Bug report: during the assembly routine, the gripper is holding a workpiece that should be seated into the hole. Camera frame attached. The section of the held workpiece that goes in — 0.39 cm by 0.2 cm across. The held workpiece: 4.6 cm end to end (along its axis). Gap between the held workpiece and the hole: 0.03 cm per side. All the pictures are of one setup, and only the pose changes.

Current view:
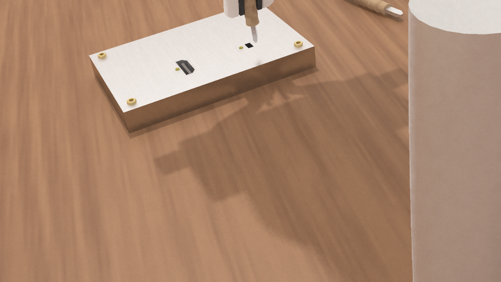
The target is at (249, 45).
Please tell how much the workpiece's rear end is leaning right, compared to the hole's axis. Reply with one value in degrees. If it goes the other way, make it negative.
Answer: -2
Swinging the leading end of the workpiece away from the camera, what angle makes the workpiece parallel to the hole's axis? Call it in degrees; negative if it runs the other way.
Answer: -1
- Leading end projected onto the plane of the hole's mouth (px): (257, 52)
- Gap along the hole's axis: 5 mm

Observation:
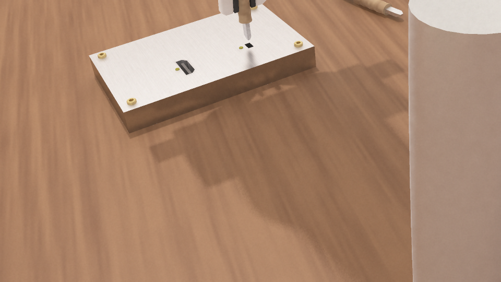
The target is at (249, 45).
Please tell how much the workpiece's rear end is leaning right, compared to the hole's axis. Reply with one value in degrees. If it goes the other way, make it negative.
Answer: 0
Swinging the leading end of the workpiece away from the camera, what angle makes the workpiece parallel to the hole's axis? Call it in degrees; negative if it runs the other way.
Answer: 0
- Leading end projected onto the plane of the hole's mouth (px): (249, 45)
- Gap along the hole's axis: 3 mm

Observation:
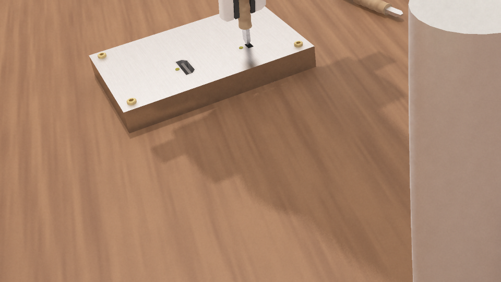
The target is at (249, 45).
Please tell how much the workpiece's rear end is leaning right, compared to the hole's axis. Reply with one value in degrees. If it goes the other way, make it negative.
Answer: 2
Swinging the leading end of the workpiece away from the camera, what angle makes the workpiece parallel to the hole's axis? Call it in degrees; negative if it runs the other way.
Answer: -5
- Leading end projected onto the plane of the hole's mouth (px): (247, 44)
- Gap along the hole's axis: 0 mm

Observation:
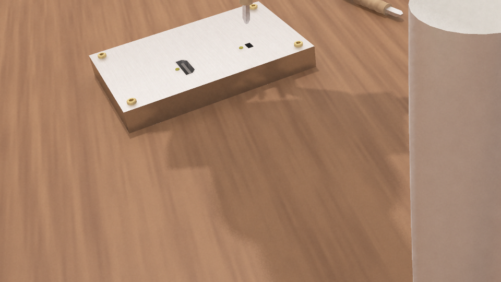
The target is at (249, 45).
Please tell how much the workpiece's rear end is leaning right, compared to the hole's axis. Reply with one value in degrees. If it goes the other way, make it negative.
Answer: 7
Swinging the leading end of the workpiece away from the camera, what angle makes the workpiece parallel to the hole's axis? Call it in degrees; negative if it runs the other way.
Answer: 4
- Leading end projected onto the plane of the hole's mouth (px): (249, 46)
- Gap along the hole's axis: 13 mm

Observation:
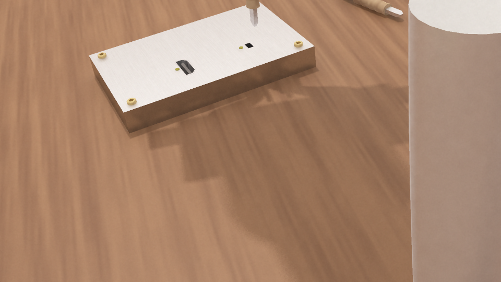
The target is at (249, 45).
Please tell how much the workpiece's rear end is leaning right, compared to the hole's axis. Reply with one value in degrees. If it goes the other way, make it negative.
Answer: 3
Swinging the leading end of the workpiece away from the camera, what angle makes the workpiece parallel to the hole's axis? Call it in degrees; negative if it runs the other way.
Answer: 1
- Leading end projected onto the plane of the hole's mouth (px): (257, 47)
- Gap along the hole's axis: 12 mm

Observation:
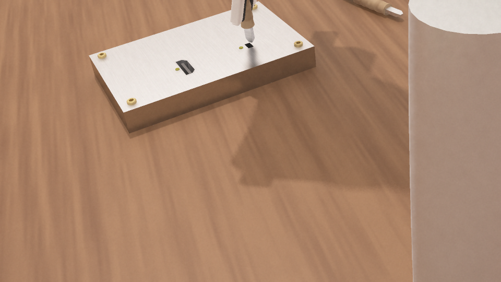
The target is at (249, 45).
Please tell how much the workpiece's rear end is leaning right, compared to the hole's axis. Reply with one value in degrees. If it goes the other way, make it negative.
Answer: -2
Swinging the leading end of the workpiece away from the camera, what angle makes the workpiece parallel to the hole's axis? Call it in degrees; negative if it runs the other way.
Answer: -8
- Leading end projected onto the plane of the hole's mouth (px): (251, 44)
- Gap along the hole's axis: 1 mm

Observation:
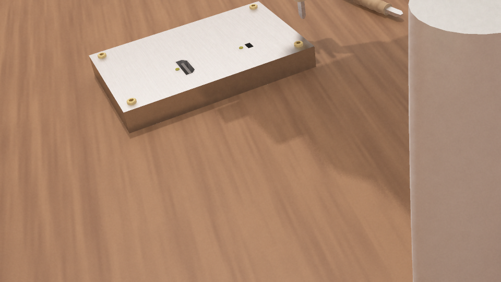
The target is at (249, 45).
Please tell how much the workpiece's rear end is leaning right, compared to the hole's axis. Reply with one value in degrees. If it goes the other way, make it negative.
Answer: -1
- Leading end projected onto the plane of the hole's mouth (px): (302, 18)
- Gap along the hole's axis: 0 mm

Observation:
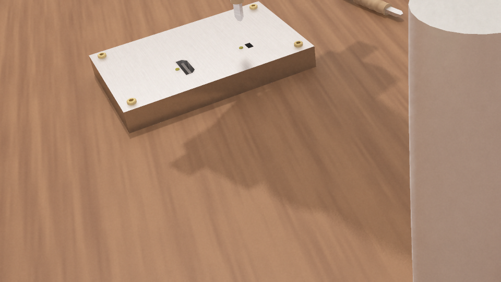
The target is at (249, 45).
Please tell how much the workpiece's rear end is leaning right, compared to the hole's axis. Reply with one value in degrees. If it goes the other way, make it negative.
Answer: 1
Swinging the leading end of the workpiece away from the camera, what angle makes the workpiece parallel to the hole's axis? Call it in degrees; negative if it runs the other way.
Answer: 0
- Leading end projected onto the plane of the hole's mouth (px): (242, 41)
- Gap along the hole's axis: 11 mm
